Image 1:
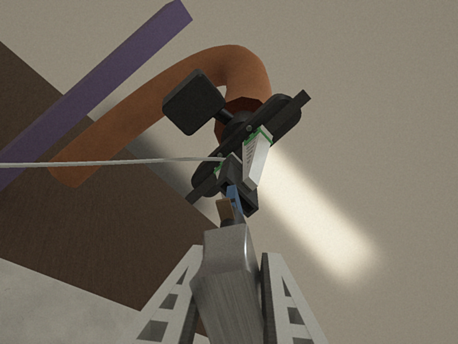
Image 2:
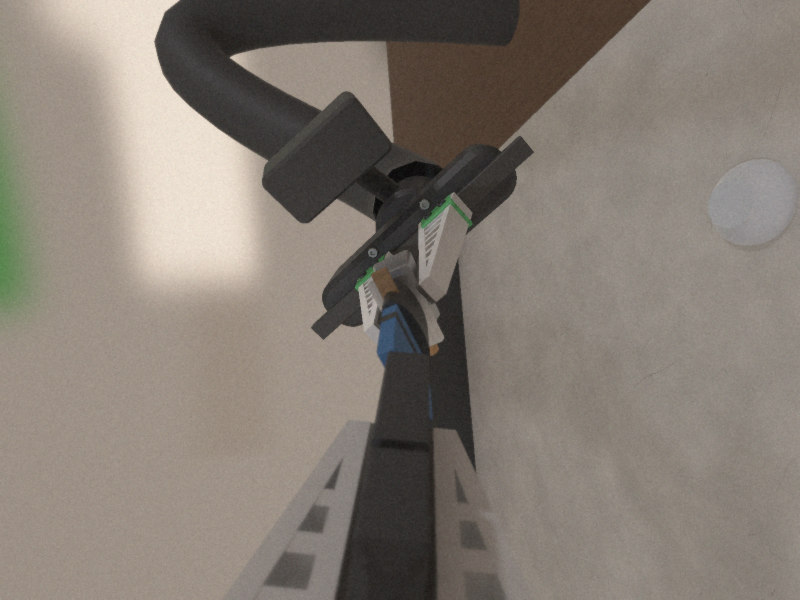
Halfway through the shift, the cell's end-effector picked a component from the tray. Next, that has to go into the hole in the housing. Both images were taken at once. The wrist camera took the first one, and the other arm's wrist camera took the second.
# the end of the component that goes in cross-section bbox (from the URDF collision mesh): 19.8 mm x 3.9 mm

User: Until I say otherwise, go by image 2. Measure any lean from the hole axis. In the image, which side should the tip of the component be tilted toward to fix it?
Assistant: Left

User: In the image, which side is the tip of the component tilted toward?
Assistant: Right

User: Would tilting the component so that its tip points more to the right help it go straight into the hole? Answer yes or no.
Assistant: no
